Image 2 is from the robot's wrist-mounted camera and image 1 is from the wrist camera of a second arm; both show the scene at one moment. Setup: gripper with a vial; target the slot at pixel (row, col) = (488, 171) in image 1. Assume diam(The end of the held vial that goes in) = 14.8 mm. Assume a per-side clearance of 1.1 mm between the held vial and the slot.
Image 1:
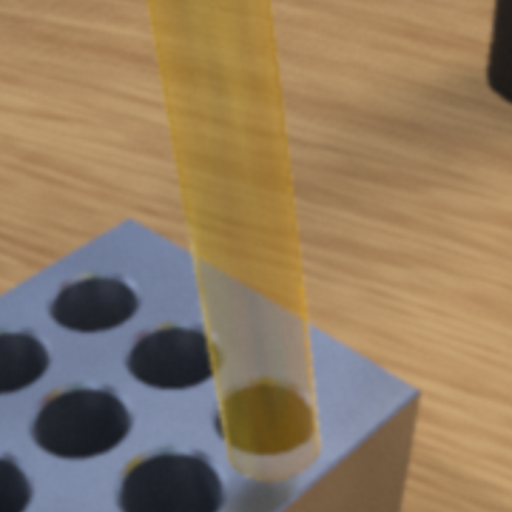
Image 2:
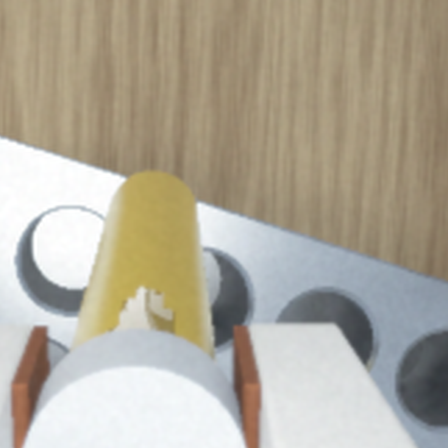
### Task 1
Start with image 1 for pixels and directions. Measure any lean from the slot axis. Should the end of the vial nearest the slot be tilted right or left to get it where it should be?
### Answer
left

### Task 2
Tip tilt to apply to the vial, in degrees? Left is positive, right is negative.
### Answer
+6.8°

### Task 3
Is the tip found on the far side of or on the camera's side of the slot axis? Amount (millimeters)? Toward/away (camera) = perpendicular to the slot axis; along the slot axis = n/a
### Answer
0.7 mm to the far side

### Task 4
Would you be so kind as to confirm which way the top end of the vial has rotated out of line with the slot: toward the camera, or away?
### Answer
Away

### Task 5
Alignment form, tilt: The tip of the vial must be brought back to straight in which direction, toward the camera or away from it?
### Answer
The tip must be brought back 7.7° away from the camera.
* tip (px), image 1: (274, 453)
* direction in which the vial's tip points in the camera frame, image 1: [0.13, 0.75, 0.64]
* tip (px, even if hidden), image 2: (152, 215)
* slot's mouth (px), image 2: (200, 302)
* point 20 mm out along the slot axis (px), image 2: (211, 314)
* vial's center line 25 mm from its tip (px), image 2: (150, 250)
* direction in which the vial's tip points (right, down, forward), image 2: [0.00, -0.33, 0.95]
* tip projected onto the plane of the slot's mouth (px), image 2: (150, 214)
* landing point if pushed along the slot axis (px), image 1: (273, 482)
